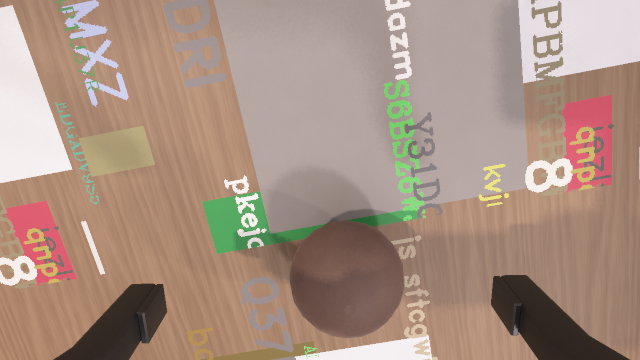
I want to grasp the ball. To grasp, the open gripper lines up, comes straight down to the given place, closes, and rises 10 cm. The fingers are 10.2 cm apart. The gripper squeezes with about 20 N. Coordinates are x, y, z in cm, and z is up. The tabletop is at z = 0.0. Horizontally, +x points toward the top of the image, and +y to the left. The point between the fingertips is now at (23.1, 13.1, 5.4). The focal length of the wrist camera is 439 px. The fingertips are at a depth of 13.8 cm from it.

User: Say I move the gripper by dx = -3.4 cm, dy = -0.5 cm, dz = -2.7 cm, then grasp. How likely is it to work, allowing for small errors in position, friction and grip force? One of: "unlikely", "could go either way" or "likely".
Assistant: unlikely
